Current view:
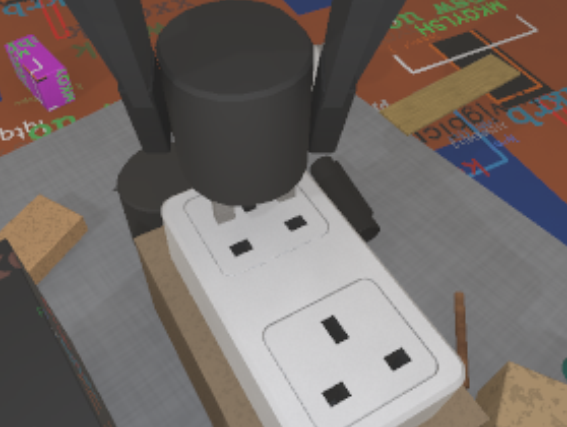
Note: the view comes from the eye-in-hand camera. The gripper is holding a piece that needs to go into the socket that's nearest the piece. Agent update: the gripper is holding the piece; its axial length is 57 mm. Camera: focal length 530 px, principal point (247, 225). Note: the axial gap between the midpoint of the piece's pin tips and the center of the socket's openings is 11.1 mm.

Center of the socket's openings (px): (255, 216)
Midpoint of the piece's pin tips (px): (244, 188)
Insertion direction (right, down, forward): [0.00, 0.59, 0.80]
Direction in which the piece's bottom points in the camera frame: [0.04, 0.61, 0.79]
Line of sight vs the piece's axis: 42°
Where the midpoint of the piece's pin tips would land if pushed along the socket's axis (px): (244, 208)
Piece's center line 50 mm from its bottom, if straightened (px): (242, 68)
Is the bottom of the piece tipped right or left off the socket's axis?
Right
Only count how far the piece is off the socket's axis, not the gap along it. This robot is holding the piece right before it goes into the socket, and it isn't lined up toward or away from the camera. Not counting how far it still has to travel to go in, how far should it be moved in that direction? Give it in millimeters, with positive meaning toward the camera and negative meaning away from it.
+4 mm
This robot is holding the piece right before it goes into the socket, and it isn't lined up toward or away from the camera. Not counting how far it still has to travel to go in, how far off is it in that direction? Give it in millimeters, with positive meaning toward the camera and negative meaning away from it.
-4 mm
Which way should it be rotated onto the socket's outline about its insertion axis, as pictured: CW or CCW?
CCW
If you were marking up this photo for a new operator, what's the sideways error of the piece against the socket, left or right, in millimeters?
Left, 4 mm
